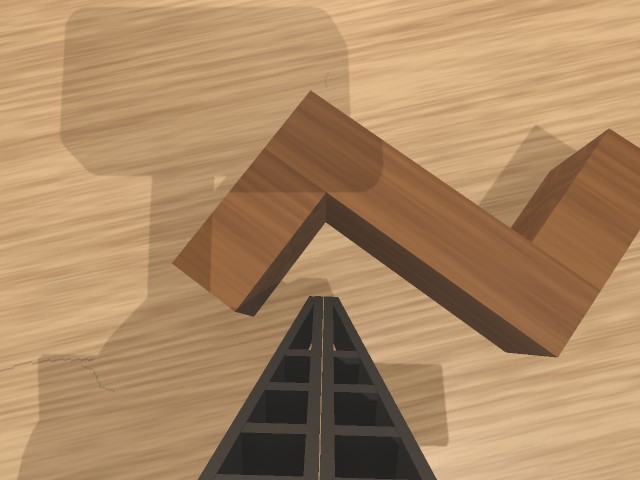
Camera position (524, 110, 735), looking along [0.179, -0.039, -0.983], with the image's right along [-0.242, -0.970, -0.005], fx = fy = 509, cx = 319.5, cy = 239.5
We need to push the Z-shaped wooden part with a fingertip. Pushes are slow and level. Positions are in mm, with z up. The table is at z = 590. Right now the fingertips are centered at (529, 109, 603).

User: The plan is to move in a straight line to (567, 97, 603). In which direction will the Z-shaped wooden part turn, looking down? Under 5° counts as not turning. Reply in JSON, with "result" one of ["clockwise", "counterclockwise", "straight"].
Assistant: {"result": "clockwise"}

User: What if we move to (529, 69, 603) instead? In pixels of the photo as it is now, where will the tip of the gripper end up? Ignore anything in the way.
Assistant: (470, 276)

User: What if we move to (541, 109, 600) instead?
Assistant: (312, 269)
